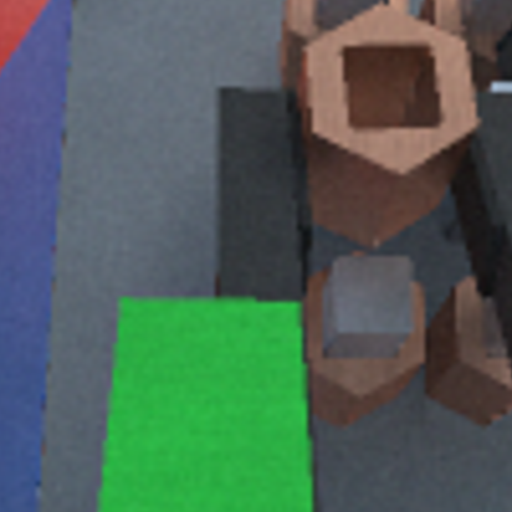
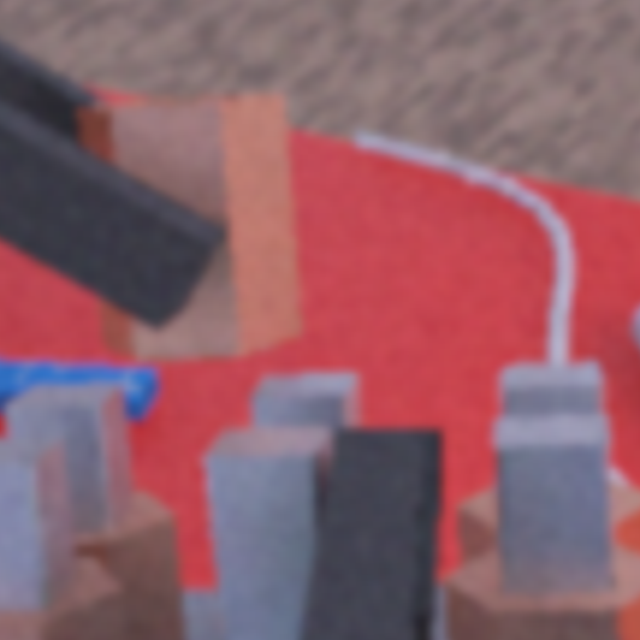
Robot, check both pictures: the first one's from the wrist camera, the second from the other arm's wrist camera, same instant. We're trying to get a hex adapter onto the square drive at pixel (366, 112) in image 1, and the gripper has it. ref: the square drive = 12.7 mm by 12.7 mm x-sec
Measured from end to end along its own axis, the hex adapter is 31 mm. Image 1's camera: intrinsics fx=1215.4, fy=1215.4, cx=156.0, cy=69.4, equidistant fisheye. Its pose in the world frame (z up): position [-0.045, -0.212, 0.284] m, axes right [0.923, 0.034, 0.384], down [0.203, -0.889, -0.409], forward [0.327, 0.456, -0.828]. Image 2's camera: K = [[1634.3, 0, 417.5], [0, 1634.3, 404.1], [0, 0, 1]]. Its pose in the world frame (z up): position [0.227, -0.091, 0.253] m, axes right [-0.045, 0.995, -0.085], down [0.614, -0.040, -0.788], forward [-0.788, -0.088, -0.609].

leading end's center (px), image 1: (363, 172)
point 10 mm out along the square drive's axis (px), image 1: (374, 86)
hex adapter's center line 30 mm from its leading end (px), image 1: (390, 90)
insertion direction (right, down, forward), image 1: [0.03, 0.46, 0.89]
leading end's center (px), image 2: (202, 342)
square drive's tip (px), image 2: (304, 384)
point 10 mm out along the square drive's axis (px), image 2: (299, 309)
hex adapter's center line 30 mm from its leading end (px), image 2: (181, 112)
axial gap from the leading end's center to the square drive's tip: 6.0 mm
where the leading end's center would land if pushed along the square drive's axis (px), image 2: (206, 386)
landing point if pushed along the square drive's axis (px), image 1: (359, 186)

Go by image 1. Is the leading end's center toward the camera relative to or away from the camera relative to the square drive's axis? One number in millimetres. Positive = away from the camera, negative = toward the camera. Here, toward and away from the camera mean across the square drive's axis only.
-13.4

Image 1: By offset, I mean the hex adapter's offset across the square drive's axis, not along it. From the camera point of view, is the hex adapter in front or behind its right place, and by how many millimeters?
In front, 13.4 mm

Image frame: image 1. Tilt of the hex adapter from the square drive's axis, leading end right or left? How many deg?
0 degrees

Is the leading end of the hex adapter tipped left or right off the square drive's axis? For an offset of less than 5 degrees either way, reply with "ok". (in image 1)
ok

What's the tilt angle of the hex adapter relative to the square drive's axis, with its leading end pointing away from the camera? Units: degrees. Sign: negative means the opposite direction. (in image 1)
0

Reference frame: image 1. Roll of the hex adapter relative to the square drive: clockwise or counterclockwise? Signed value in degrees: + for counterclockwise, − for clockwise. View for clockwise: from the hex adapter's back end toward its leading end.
3
